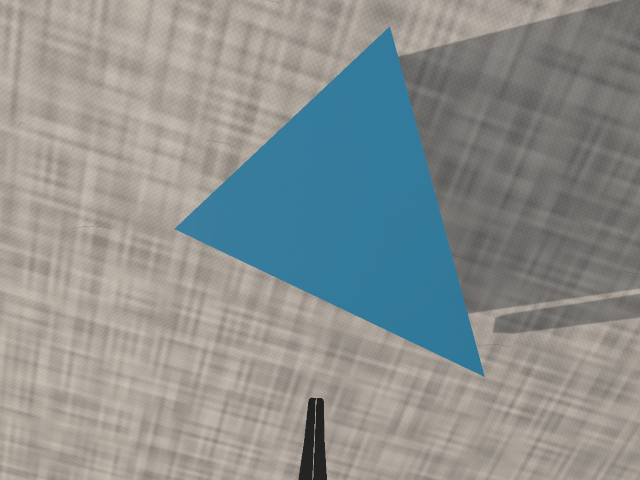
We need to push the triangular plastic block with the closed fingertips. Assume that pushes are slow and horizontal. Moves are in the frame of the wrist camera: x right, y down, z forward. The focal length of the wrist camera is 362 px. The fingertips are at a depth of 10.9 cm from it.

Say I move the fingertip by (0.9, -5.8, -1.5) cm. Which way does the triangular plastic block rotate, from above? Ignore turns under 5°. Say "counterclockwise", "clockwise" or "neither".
neither

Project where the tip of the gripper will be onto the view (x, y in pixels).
(347, 208)

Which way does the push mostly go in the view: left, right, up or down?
up

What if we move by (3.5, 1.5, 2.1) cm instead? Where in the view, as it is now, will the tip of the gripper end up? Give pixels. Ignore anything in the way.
(412, 422)

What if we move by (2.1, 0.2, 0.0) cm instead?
(385, 411)
